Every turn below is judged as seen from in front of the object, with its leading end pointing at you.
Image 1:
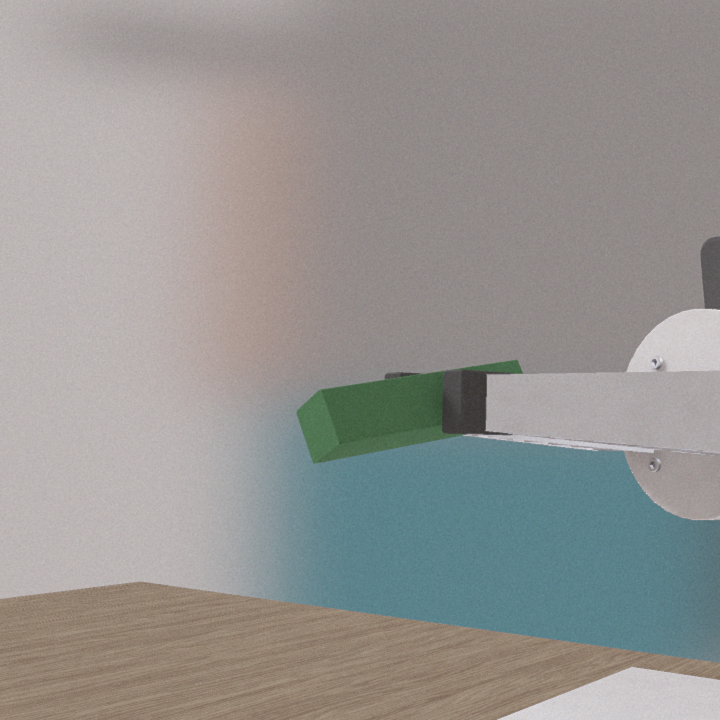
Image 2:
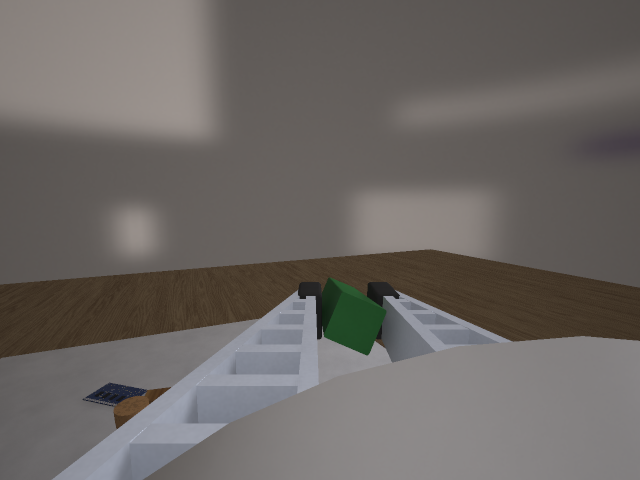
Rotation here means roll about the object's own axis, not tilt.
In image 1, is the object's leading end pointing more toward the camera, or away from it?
Toward

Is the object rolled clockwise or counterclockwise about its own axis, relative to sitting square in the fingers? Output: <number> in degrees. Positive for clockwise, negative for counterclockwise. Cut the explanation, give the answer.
-23
